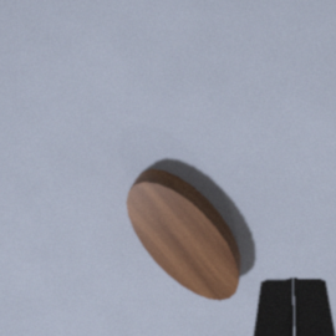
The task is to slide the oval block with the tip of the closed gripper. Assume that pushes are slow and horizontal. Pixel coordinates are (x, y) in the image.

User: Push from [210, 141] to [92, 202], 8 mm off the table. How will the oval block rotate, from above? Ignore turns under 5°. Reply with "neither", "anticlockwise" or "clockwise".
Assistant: anticlockwise

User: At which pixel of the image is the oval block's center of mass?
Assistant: [187, 236]
